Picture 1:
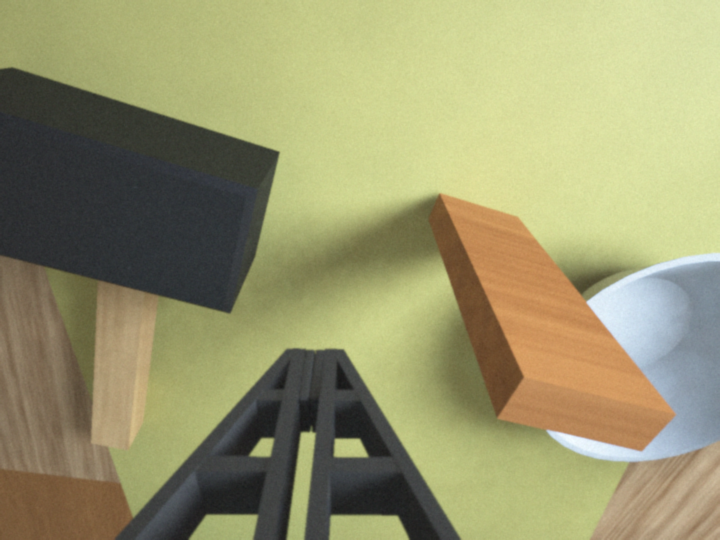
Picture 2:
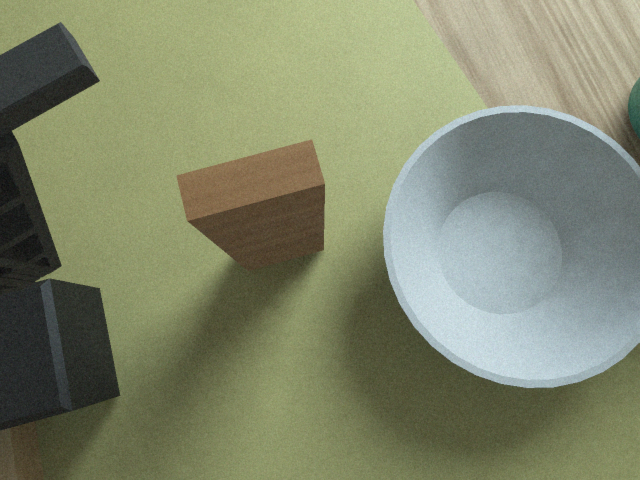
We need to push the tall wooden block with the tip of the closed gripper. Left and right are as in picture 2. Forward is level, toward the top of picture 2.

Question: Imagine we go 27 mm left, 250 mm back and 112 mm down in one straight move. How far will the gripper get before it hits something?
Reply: All the way
